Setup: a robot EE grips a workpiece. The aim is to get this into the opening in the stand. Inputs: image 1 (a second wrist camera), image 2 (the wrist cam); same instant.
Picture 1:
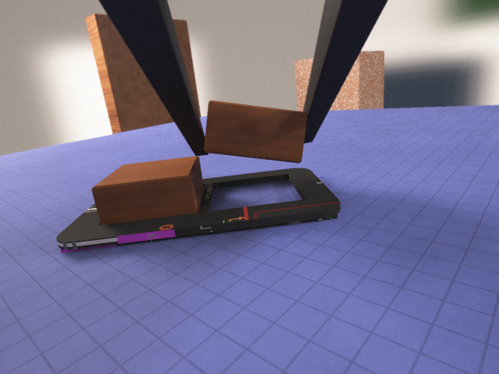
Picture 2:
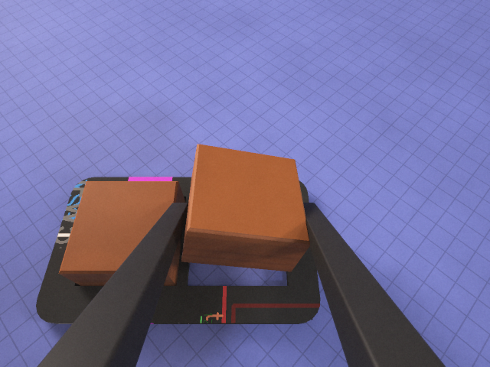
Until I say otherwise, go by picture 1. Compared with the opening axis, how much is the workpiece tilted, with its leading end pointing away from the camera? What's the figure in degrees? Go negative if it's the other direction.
-12
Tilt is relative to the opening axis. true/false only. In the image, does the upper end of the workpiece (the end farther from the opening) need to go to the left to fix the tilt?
true
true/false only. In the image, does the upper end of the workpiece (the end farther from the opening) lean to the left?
false
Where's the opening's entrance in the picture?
(253, 190)
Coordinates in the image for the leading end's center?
(249, 157)
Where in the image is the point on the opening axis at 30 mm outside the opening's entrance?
(247, 133)
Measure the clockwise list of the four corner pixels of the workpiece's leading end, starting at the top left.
(205, 152), (211, 152), (283, 161), (298, 163)
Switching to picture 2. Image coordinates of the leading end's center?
(237, 222)
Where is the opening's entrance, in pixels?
(237, 237)
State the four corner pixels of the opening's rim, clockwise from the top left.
(194, 196), (282, 196), (288, 285), (186, 285)
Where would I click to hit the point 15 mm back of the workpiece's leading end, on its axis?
(244, 201)
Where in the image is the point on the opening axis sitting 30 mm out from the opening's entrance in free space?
(236, 210)
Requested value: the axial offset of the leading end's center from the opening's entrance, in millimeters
18
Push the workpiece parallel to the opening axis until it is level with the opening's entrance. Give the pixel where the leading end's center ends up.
(237, 237)
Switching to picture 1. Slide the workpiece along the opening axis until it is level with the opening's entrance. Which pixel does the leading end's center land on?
(253, 190)
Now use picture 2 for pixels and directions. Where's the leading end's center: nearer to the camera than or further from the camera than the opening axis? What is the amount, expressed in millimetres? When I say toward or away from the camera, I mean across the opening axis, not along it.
0 mm
